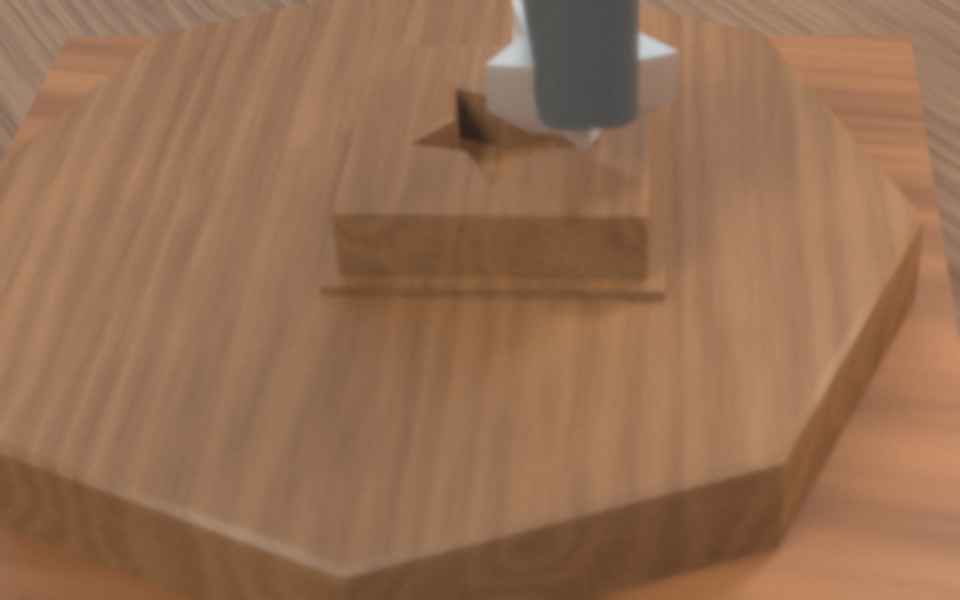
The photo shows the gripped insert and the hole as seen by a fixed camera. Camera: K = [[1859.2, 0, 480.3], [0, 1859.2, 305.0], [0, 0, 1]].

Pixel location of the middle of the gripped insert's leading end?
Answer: (577, 119)
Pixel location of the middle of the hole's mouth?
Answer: (502, 125)
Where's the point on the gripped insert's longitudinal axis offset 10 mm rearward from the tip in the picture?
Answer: (578, 46)
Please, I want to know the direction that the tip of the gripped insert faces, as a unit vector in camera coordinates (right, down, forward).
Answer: [0.03, 0.74, 0.67]
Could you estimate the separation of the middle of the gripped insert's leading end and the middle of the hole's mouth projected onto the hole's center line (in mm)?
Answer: 4.7
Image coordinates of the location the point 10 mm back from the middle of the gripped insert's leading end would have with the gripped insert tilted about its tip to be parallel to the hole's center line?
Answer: (575, 43)
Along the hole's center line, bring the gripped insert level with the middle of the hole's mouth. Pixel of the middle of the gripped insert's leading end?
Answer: (578, 153)
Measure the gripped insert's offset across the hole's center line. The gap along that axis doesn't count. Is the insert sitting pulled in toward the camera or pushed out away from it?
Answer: Pulled in toward the camera, 6.8 mm.
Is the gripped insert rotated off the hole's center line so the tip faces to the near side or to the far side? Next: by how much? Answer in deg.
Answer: 3.6° to the far side
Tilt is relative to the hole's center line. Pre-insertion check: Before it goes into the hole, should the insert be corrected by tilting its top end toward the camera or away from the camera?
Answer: Its top end should be tilted 3.6° away from the camera.
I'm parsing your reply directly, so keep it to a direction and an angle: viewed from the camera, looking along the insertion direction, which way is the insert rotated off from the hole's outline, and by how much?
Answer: counterclockwise 10.0°
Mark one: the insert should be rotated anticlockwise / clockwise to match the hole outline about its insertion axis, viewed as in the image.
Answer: clockwise
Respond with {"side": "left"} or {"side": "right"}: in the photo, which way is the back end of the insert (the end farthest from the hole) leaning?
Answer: {"side": "right"}
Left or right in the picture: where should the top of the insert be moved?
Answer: Left
